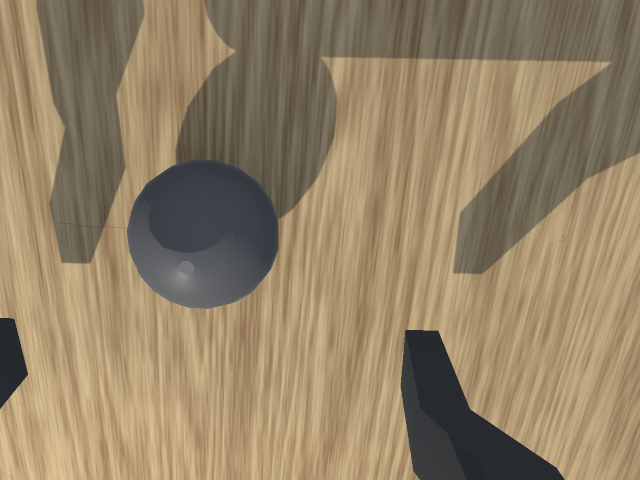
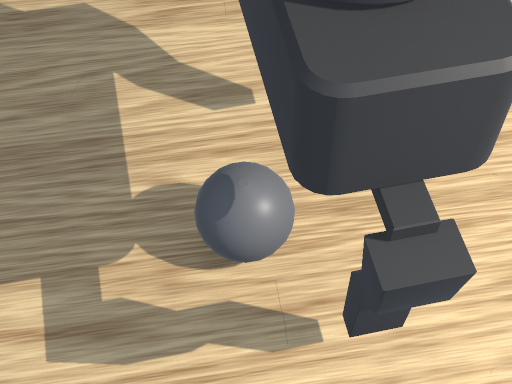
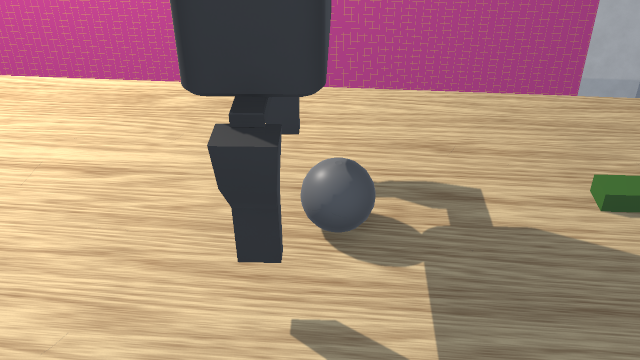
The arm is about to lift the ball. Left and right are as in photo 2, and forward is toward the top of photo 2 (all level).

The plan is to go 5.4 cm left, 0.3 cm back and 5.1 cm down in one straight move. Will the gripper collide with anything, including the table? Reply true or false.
true
